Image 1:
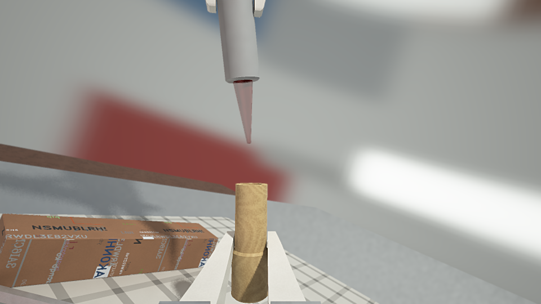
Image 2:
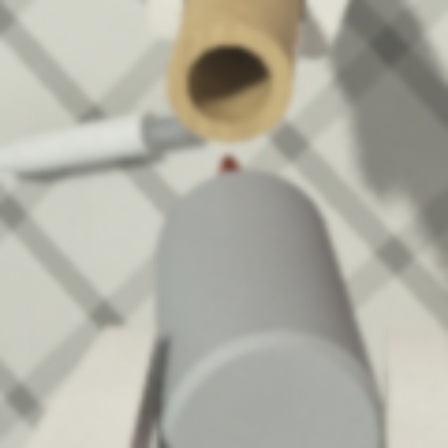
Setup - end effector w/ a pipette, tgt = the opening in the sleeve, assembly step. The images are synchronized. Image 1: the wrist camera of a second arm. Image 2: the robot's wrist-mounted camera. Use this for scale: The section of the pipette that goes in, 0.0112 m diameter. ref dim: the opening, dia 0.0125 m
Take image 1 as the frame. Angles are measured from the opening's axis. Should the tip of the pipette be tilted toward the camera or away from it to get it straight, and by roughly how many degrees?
Toward the camera, 10°

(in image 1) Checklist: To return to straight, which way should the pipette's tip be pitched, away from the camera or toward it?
The tip should be pitched 10° toward the camera.
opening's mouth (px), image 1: (251, 184)
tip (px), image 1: (249, 143)
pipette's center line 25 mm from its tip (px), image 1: (244, 100)
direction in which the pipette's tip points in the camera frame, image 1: [0.09, 0.99, 0.14]
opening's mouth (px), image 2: (229, 84)
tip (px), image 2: (228, 162)
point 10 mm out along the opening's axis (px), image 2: (223, 113)
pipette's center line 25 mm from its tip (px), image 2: (238, 223)
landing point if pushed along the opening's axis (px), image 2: (241, 88)
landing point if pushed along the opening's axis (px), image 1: (248, 184)

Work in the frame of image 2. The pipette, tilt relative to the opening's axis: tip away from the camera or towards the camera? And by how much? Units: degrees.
11° away

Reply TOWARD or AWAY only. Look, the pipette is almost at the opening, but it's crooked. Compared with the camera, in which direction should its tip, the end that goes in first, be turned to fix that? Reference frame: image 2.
TOWARD
